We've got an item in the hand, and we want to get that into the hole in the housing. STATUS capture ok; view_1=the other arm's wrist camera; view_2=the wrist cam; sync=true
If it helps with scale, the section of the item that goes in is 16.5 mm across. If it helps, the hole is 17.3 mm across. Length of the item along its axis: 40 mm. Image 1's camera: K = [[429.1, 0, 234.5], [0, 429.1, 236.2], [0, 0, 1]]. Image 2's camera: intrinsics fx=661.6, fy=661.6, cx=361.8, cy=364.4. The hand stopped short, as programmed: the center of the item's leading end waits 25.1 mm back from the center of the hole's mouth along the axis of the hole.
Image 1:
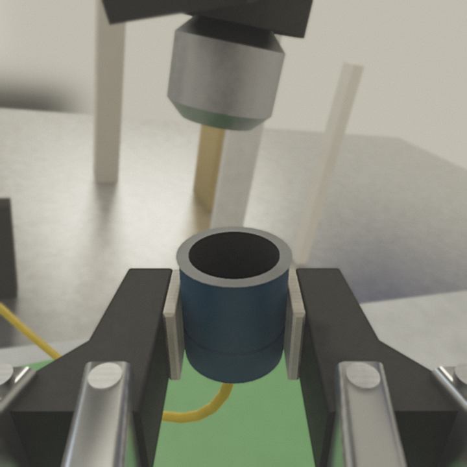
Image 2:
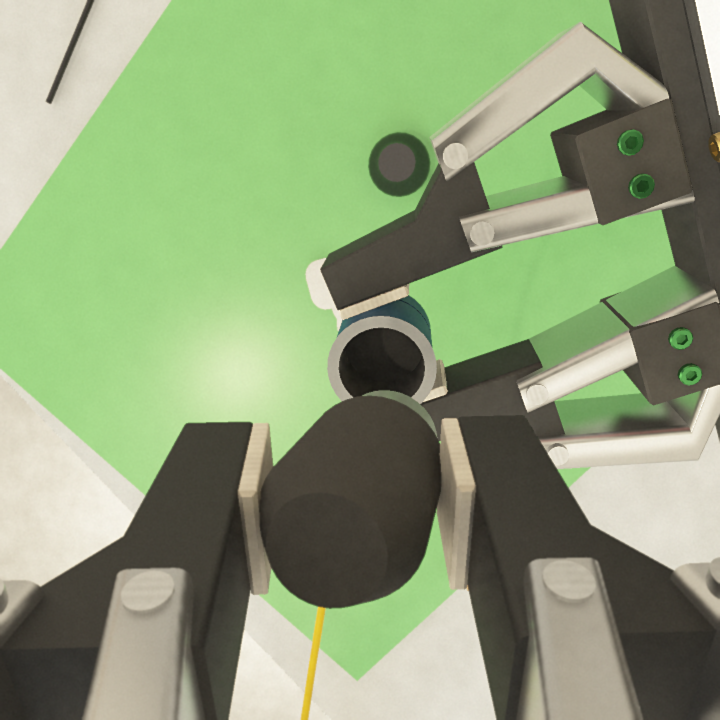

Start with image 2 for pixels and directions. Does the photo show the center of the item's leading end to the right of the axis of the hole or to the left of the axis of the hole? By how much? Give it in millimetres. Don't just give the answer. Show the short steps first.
Tip at (389, 434), hole at (381, 368)
Gap along the axis ≈ 25.1 mm
Pushed straight in, it lands at (392, 378)
Its miss has a component of 12.0 px right
Scale that way ≈ 5.0 px/mm
Offset = 12.0 / 5.0 = 2.4 mm
=> 2.4 mm right

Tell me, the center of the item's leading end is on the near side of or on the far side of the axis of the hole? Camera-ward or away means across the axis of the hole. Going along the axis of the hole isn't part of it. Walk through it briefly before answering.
Image 2: tip at (389, 434), hole at (381, 368)
Image 1: tip at (217, 121), hole at (234, 253)
Let g be the gap along the axis, d the offset away from image 2's camera, and s the offset to the right in image 2
s ≈ 2.4 mm
In image 2 it looks 10.7 mm out along the axis: 0.36 g + 0.93 d - 0.02 s = 10.7
In image 1 it looks 20.8 mm out along the axis: 0.86 g + 0.23 d - 0.46 s = 20.8
Solving: g = 25.0 mm, d = 1.9 mm
=> far side

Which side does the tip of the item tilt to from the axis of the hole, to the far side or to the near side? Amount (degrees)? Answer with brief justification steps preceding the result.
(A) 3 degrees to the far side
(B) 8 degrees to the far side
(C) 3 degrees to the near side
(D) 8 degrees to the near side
Tip at (389, 434)
30 mm back along its center line: (347, 510)
If it were straight, that would be at (381, 545)
The difference has a component of 28.4 px to the near side
At about 6.9 px/mm, that's 28.4 / 6.9 = 4.1 mm
Its tail end leans asin(4.1 / 30) = 8° that way, so its tip points to the far side
=> B

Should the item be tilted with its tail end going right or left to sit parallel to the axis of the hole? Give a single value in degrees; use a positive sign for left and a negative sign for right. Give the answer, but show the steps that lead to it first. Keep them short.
Tip at (389, 434)
30 mm back along its center line: (347, 510)
If it were straight, that would be at (381, 545)
The difference has a component of 37.0 px left
At about 8.18 px/mm, that's 37.0 / 8.18 = 4.5 mm
Its tail end leans asin(4.5 / 30) = 9° that way, so its tip points right
=> -9
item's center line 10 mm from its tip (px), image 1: (228, 53)
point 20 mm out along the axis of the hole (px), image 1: (234, 150)
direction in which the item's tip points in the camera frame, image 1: [-0.19, 0.89, 0.41]
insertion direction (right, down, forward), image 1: [0.00, 0.88, 0.48]
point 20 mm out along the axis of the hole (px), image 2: (376, 410)
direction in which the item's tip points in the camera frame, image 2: [0.21, -0.21, 0.96]
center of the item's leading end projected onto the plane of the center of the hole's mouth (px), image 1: (219, 257)
